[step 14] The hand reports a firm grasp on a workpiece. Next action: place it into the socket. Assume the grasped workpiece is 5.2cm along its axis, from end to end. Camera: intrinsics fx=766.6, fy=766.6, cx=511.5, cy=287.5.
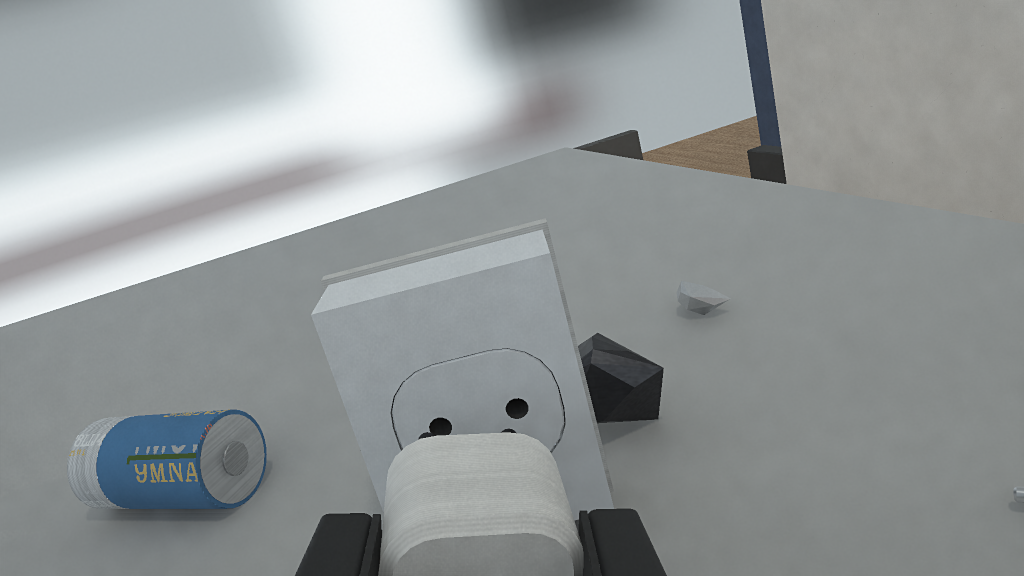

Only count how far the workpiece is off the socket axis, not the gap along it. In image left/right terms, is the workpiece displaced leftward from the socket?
Yes

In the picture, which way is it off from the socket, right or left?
left

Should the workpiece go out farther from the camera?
No

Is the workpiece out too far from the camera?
Yes

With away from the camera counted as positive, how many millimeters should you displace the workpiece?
-2.8 mm

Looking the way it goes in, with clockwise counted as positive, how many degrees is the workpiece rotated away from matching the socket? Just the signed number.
+15

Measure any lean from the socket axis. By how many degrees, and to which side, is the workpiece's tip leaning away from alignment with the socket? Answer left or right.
4 degrees, left

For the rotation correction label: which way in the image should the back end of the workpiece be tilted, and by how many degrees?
Left, 4°
